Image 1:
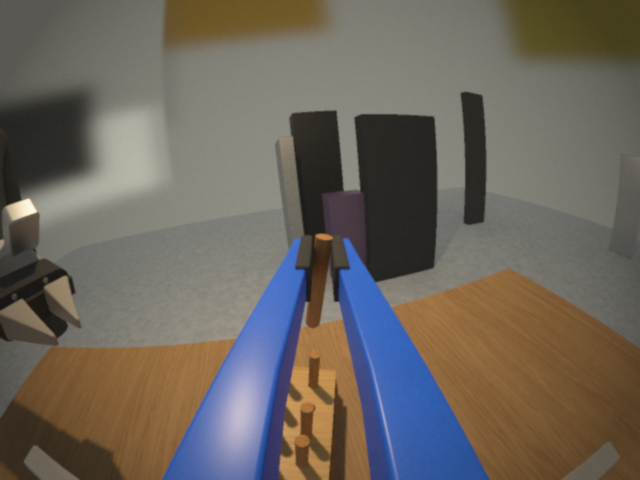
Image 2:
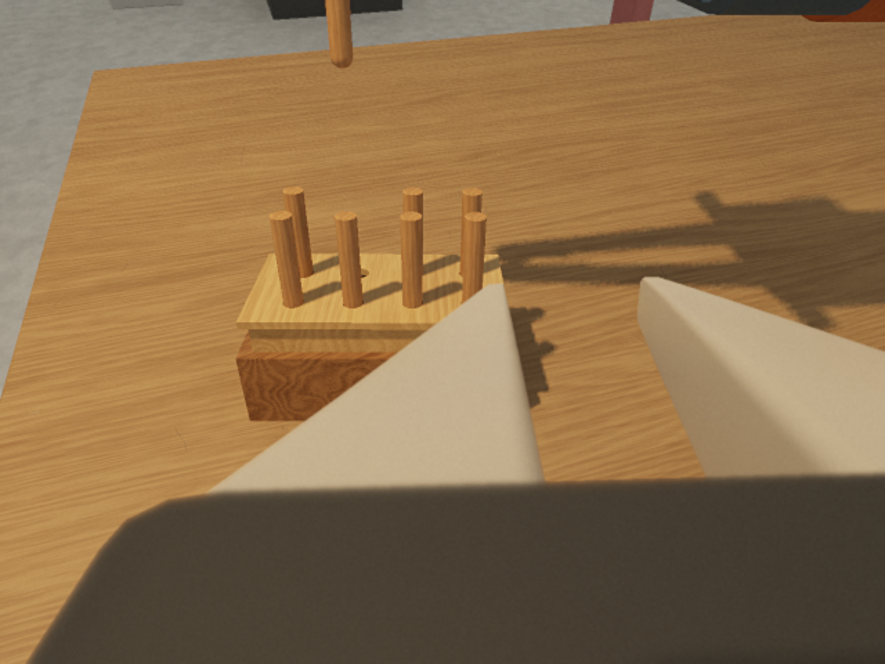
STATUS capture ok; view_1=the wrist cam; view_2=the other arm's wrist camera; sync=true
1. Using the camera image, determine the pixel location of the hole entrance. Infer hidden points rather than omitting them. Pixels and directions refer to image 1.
(309, 407)
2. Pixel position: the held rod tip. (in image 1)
(312, 326)
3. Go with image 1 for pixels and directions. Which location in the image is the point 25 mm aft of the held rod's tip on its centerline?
(317, 290)
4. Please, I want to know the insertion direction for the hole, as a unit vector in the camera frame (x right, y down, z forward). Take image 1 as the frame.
[-0.05, 0.94, 0.34]
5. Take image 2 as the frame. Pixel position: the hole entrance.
(359, 273)
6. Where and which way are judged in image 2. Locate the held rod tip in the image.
(342, 68)
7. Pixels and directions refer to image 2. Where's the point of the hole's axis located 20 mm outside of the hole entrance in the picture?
(356, 232)
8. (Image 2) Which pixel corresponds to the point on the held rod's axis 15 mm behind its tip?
(339, 22)
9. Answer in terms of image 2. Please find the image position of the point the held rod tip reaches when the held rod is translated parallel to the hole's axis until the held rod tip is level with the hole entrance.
(358, 274)
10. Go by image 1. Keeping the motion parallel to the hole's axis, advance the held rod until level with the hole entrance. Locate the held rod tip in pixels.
(308, 407)
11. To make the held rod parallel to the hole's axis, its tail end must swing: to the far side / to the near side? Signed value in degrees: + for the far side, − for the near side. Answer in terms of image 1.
0
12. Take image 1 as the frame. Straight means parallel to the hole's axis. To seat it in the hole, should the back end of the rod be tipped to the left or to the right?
left
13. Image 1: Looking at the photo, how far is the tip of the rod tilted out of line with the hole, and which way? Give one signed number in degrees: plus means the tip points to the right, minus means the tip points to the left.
-4°
